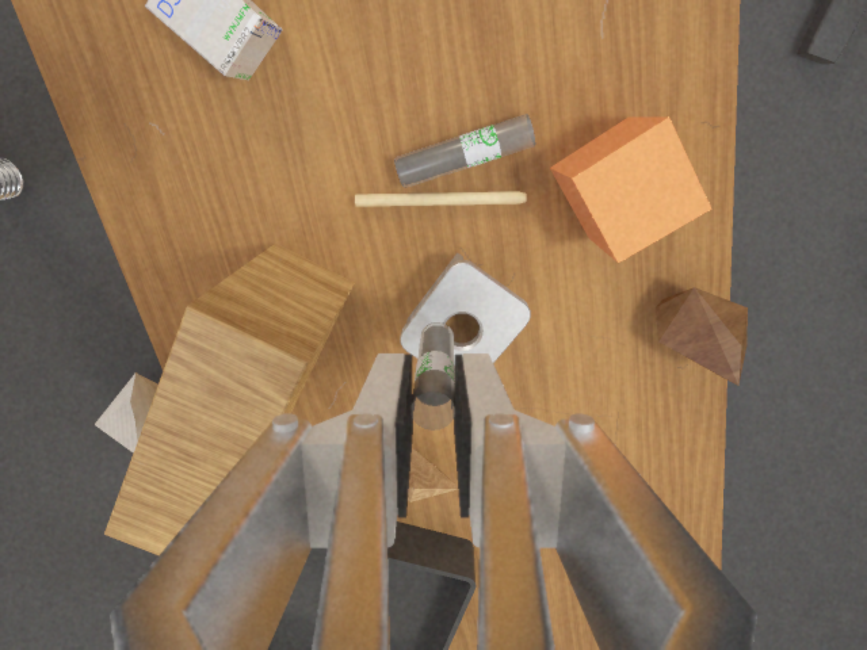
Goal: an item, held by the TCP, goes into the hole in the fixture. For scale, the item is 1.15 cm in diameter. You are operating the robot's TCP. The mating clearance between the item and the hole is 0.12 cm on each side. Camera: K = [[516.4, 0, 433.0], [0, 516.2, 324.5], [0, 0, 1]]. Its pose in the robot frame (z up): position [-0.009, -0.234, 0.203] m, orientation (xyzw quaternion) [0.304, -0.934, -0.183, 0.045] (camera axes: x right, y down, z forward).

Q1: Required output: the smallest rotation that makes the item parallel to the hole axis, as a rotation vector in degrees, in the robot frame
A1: [0, 0, 0]

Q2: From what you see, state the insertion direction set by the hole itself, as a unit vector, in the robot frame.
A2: [0.00, 0.00, -1.00]

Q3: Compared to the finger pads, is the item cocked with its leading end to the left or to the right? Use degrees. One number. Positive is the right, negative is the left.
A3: 2

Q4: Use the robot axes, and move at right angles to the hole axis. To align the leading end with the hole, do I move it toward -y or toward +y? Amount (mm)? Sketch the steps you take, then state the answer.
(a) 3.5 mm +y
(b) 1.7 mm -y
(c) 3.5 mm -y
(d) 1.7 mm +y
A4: Move to the right ≈ 9.0 mm, along [-0.80, -0.60, 0.00]
Move away from the viewer ≈ 4.6 mm, along [-0.60, 0.80, 0.00]
y: 9.0 × -0.6 + 4.6 × 0.8 = -1.7 mm
So: b

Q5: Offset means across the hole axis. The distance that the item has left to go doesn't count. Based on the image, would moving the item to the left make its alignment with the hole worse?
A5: Yes

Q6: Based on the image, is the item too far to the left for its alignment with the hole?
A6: Yes

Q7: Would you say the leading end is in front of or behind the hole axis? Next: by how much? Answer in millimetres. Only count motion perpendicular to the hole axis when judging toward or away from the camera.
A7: in front, 4.6 mm

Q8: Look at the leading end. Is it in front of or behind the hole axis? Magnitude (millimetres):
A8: in front, 4.6 mm

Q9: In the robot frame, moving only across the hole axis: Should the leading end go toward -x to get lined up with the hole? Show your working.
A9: Move to the right ≈ 9.0 mm, along [-0.80, -0.60, 0.00]
Move away from the viewer ≈ 4.6 mm, along [-0.60, 0.80, 0.00]
x: 9.0 × -0.8 + 4.6 × -0.6 = -10.0 mm
So: yes

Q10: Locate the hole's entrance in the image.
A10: (462, 331)

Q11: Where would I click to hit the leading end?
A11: (437, 336)

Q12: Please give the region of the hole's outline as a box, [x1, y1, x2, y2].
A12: [443, 314, 480, 348]

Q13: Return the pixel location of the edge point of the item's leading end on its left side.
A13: (422, 336)

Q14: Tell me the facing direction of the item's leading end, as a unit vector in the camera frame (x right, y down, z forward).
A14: [0.03, -0.37, 0.93]

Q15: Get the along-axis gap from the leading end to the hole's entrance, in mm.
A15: 15.7 mm

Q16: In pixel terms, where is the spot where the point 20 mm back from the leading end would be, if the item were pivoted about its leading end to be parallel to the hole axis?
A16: (435, 361)

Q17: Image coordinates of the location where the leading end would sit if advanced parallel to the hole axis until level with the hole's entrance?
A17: (438, 320)
